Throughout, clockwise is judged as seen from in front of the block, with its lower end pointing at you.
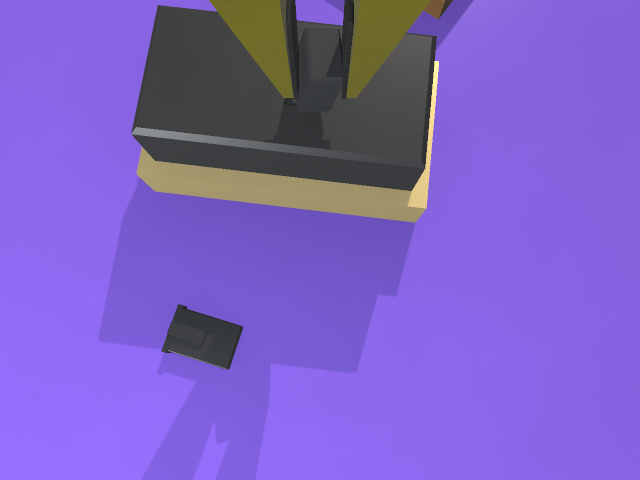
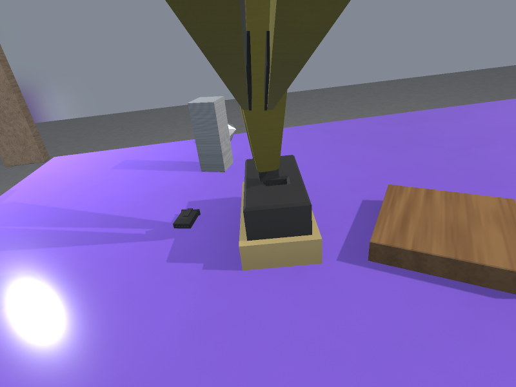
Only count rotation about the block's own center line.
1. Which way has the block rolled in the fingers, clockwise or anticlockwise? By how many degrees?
clockwise, 5.9 degrees
